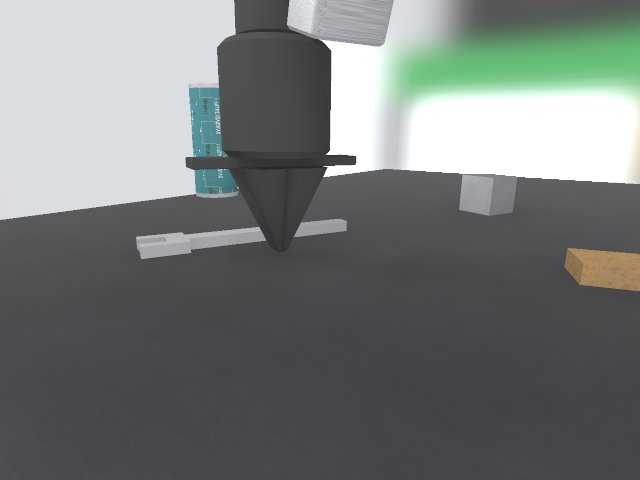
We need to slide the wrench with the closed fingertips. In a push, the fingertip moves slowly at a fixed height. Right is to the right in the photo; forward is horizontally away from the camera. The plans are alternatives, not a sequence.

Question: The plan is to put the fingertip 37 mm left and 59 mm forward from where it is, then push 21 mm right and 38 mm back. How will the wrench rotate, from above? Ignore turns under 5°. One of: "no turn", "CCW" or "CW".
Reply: CW

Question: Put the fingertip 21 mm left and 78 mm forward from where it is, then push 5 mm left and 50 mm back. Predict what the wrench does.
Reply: It slides, and turns clockwise by about 10° (seen from above).

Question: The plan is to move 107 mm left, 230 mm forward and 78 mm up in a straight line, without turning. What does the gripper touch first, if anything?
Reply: The can

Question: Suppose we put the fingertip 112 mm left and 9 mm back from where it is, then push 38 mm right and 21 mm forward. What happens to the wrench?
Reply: It slides along with almost no turn.

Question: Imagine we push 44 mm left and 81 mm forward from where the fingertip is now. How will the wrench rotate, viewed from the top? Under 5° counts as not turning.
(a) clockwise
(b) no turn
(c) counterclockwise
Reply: c

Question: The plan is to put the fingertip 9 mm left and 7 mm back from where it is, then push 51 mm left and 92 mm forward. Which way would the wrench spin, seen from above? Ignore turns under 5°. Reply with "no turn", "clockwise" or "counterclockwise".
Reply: clockwise

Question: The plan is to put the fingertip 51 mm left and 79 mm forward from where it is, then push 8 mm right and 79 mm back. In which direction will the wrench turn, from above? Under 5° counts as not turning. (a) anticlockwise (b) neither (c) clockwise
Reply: a

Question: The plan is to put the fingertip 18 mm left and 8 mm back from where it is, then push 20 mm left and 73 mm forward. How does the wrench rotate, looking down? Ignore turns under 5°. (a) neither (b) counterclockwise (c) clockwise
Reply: c

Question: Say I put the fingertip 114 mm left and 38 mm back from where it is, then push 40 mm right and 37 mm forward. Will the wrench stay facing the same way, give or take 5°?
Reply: Yes

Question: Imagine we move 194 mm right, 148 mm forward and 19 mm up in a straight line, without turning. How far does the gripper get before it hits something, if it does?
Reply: About 236 mm
